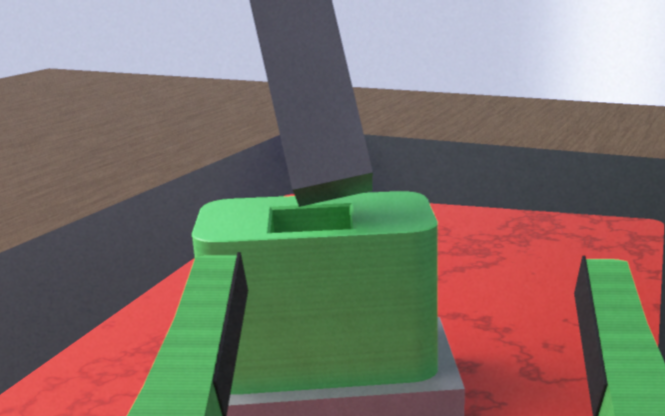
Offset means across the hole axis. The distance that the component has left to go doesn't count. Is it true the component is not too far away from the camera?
Yes
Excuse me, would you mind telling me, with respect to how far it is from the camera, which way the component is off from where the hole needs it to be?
Too near the camera
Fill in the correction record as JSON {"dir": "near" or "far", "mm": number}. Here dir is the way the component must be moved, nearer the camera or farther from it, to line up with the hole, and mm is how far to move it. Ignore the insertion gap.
{"dir": "far", "mm": 7.1}
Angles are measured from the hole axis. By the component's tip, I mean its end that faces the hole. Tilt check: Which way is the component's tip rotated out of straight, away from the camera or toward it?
The tip is rotated 30° toward the camera.
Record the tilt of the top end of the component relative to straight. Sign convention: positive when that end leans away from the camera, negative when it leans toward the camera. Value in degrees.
30°
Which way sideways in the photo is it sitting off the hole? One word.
right
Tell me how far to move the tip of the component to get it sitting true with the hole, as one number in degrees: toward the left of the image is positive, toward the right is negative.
10°
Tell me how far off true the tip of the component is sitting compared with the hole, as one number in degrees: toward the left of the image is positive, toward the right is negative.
-10°
